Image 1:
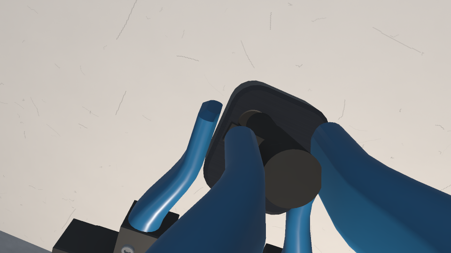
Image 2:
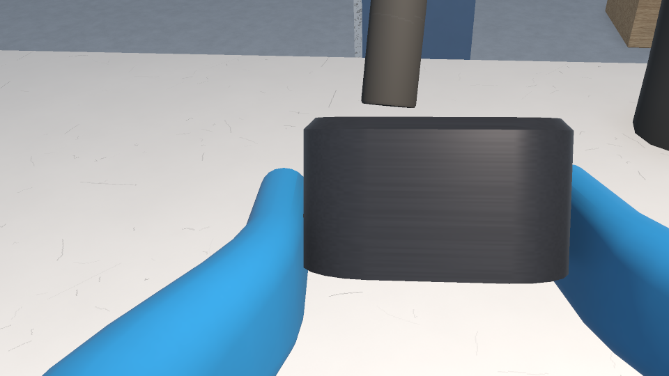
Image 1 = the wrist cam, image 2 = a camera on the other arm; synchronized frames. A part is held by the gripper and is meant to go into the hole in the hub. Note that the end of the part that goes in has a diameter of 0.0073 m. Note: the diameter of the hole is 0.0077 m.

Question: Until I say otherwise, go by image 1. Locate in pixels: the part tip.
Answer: (259, 125)
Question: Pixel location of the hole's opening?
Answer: (252, 125)
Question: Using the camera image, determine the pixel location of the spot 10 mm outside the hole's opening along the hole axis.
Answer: (255, 132)
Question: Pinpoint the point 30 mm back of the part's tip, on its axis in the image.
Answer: (282, 163)
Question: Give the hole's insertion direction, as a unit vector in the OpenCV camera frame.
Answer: [0.00, -0.19, 0.98]
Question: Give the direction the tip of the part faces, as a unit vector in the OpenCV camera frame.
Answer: [-0.07, -0.25, 0.97]
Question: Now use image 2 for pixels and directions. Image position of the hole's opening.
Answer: (377, 121)
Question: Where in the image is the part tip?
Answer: (388, 105)
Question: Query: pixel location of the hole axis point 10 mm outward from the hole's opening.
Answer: (378, 44)
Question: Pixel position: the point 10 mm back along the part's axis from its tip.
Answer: (395, 29)
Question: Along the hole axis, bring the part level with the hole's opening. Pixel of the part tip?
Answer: (387, 121)
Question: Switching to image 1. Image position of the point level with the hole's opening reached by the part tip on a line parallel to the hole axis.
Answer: (259, 124)
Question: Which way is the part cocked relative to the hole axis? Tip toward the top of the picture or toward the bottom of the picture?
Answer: Up
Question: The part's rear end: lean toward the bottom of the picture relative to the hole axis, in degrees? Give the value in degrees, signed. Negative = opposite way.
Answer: 3
